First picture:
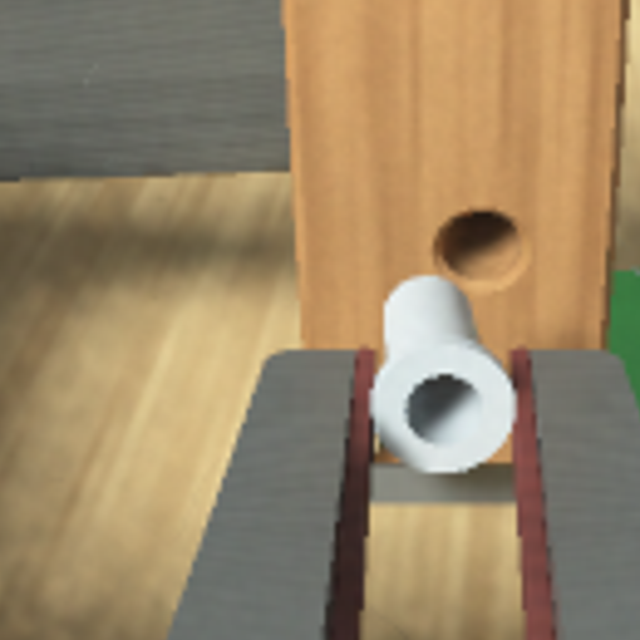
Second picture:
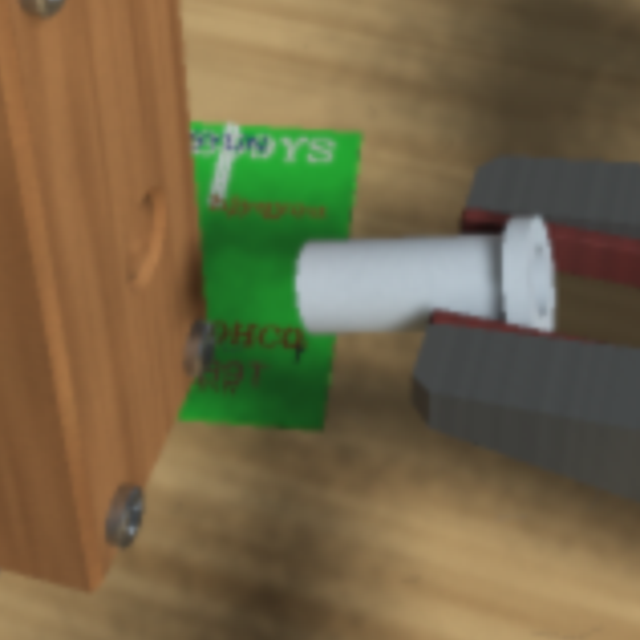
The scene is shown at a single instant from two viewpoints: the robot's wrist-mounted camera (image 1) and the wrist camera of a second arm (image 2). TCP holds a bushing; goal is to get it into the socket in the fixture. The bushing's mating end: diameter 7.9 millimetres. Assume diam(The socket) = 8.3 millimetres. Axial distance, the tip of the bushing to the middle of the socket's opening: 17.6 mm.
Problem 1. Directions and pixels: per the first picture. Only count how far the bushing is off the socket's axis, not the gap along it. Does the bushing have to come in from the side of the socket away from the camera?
No
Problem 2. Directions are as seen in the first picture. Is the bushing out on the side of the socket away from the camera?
No
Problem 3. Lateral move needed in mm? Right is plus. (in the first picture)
5.2 mm
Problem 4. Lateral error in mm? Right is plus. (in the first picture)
-5.2 mm
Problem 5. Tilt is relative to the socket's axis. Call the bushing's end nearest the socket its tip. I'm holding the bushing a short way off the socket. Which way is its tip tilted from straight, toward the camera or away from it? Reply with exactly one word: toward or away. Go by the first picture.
away
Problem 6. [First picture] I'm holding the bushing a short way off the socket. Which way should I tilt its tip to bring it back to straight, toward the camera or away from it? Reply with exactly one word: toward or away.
toward
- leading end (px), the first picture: (427, 317)
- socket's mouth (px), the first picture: (481, 251)
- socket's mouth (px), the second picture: (146, 239)
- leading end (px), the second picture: (312, 287)
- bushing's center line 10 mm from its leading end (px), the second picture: (423, 284)
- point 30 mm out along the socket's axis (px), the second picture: (463, 304)
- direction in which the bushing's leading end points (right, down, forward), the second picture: [-0.94, 0.08, 0.34]
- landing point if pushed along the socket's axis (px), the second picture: (122, 247)
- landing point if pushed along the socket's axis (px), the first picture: (429, 217)
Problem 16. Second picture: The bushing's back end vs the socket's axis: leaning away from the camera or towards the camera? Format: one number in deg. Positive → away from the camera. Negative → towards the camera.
-8
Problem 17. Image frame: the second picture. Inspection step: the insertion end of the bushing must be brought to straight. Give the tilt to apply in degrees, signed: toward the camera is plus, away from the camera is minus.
8°
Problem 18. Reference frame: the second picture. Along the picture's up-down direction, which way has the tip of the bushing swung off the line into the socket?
Downward
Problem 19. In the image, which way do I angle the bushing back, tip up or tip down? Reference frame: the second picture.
Tip up
